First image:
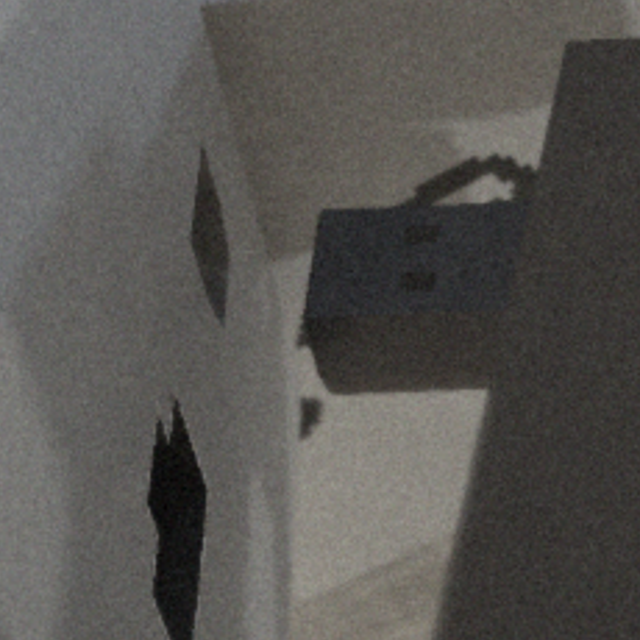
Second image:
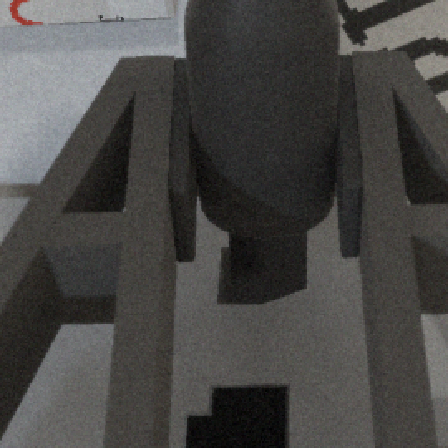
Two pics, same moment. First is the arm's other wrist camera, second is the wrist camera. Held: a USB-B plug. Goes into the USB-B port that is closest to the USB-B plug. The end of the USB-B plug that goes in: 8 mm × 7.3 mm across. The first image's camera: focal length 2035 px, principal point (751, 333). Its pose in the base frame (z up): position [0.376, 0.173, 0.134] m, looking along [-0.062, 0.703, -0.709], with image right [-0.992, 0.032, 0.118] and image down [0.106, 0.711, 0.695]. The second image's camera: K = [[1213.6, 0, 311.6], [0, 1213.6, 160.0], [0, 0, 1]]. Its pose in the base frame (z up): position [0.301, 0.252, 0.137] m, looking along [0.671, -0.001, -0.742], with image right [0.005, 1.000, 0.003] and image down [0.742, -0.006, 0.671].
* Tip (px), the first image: (321, 311)
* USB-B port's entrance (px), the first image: (211, 242)
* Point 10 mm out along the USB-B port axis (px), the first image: (397, 223)
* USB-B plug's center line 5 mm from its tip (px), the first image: (415, 307)
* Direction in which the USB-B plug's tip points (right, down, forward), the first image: [-1.00, 0.04, -0.01]
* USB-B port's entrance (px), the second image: (254, 274)
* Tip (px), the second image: (269, 268)
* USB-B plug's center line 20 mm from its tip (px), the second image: (265, 128)
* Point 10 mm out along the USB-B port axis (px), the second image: (251, 207)
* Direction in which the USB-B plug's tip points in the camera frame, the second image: [-0.01, 0.69, 0.73]
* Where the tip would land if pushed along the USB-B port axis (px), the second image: (270, 306)
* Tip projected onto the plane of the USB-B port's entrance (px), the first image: (213, 322)
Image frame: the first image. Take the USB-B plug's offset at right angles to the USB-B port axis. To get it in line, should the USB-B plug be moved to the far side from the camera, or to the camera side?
To the far side from the camera, 2.1 mm.
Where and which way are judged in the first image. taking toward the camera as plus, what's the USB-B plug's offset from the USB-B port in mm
+2.1 mm
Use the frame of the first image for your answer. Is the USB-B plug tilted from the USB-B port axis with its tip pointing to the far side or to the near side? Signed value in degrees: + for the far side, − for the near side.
+2.9
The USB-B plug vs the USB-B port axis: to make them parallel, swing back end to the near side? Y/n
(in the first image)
No
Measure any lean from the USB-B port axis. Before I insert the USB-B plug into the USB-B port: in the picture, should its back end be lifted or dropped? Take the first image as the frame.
Lifted
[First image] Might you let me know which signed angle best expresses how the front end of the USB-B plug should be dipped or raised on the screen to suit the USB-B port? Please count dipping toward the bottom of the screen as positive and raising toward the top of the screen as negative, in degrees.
+3.6°
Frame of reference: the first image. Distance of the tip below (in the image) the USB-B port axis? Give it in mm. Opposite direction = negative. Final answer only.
+4.3
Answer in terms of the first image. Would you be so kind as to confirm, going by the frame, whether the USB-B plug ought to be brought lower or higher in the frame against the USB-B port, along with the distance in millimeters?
Higher, 4.3 mm
